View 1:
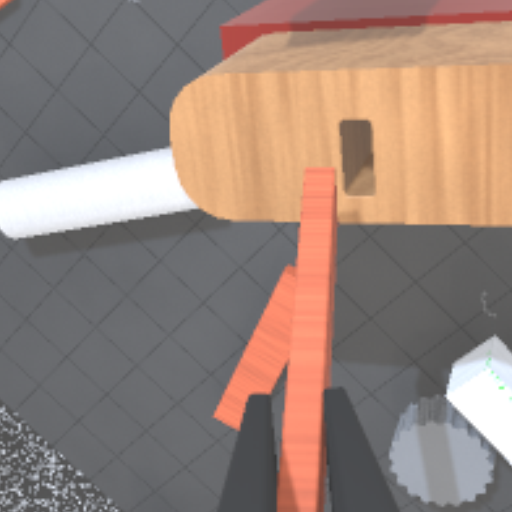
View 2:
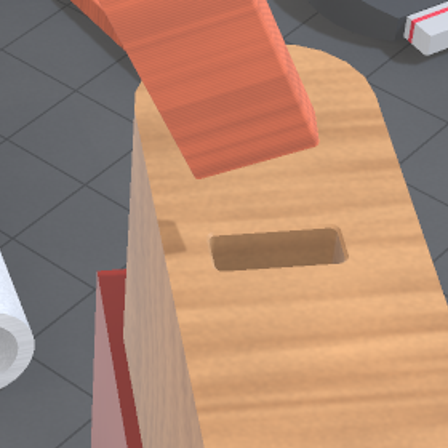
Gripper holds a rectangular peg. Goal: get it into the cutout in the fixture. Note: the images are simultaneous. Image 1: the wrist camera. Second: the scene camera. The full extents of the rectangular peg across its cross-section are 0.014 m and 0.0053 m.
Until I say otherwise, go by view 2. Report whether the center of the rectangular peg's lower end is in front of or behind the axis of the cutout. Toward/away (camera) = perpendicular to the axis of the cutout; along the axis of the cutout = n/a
Behind

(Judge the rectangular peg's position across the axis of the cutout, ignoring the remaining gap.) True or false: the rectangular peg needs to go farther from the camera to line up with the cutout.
False

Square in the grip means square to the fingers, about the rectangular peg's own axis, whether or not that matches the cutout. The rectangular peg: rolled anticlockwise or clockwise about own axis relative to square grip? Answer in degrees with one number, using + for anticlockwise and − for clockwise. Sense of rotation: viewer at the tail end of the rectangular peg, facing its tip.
1

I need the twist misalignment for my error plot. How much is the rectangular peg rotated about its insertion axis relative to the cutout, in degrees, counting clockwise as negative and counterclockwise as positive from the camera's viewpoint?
-5°

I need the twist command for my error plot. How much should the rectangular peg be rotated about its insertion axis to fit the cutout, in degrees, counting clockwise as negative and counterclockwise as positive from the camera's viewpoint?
5°

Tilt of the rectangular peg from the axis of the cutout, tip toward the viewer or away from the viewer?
Away

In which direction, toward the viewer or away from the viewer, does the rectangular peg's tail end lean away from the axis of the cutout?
Toward

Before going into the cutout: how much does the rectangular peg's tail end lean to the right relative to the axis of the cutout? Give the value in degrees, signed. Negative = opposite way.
-20

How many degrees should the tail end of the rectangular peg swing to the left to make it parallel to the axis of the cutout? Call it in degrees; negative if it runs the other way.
-20

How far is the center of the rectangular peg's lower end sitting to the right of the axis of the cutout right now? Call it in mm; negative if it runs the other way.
-3.8

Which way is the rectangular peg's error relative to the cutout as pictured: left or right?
Left
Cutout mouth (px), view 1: [357, 159]
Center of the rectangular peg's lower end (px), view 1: [321, 196]
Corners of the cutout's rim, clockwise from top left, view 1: [338, 121], [370, 120], [374, 196], [344, 196]
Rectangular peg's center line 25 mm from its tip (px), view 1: [314, 305]
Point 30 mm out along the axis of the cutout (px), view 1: [315, 220]
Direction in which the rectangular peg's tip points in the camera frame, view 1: [0.08, -0.76, 0.65]
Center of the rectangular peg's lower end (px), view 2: [254, 144]
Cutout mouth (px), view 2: [276, 247]
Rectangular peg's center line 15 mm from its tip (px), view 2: [212, 59]
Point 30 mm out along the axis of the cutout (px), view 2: [305, 25]
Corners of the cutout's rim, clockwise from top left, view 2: [208, 234], [336, 225], [347, 260], [216, 269]
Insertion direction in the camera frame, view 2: [0.03, 0.67, 0.75]
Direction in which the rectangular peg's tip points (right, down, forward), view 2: [0.41, 0.46, 0.79]
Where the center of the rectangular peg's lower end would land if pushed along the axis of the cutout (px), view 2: [245, 225]
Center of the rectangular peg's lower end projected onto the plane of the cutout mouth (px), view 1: [337, 174]

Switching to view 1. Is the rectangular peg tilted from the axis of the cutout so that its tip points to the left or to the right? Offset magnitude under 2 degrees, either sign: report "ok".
Left

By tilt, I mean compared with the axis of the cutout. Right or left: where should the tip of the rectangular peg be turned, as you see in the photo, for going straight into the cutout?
right
